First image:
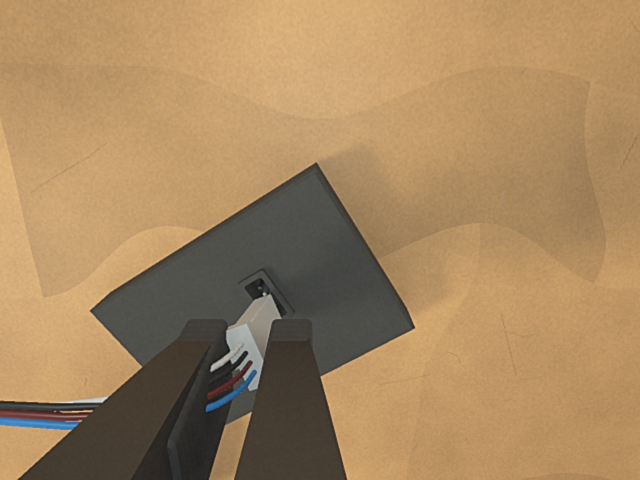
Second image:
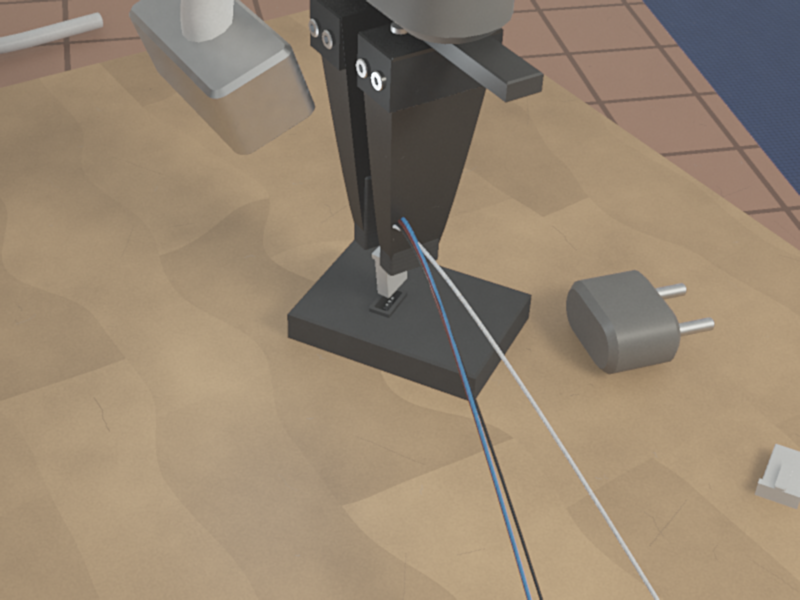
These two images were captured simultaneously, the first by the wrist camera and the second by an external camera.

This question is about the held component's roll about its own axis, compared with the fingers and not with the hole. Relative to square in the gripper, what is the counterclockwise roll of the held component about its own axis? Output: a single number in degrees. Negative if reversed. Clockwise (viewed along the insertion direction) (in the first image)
22

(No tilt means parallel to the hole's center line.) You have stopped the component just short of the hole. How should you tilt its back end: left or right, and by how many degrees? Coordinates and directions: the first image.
Right, 8°

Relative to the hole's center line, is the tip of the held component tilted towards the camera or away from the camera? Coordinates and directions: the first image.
Away

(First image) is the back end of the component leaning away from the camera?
no

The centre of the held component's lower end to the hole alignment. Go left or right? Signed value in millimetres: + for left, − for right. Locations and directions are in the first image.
2.3

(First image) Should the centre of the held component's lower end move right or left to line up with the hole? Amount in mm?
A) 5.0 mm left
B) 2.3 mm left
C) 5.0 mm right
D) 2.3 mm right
B

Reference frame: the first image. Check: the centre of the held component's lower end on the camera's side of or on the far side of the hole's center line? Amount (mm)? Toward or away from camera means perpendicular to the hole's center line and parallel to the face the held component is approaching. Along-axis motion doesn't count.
2.0 mm to the far side

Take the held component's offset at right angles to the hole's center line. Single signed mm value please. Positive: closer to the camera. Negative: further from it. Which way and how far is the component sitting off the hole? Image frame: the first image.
-2.0

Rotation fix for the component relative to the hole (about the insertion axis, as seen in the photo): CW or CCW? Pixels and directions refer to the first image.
CCW

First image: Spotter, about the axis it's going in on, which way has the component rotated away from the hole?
Clockwise
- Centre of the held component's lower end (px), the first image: (271, 317)
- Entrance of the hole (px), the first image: (266, 300)
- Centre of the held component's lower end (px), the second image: (392, 285)
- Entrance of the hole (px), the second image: (388, 299)
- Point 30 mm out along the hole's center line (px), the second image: (391, 225)
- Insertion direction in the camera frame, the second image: [-0.03, 0.78, 0.62]
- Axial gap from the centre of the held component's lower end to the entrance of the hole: 3.7 mm
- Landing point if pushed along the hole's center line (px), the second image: (392, 294)
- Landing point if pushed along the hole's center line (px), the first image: (273, 309)
